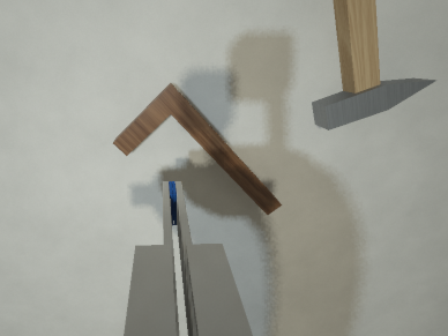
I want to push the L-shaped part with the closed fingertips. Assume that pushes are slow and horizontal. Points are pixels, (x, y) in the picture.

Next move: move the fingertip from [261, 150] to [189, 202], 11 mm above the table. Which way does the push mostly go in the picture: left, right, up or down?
left

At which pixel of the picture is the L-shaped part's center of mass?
[202, 146]

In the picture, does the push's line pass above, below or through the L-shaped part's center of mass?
Below it

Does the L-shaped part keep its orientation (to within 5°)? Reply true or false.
false
